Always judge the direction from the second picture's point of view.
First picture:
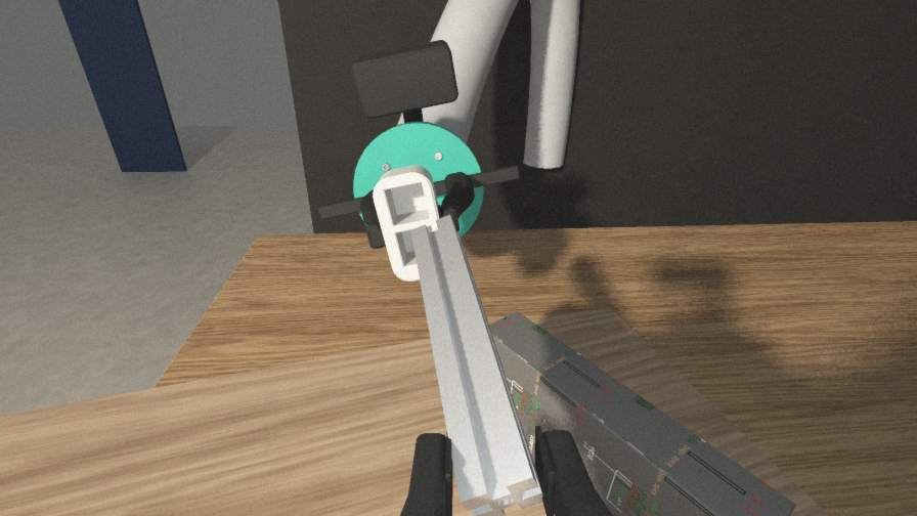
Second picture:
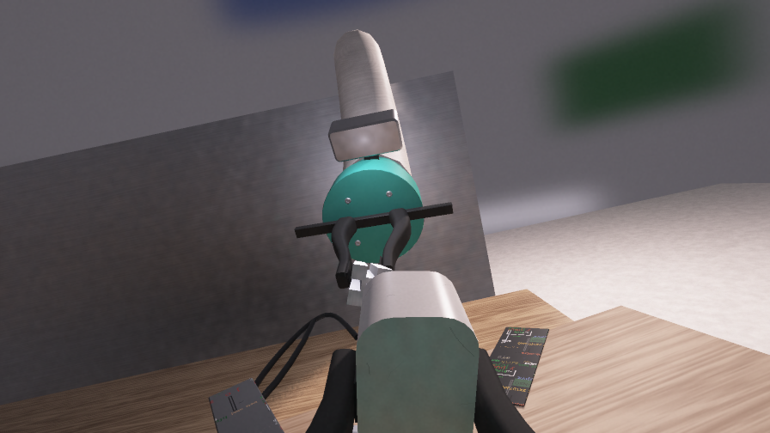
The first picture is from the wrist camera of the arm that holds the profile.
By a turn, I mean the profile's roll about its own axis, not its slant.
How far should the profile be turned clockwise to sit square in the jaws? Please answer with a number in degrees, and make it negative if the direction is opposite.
-18
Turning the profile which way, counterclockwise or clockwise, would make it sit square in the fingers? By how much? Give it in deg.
18° counterclockwise
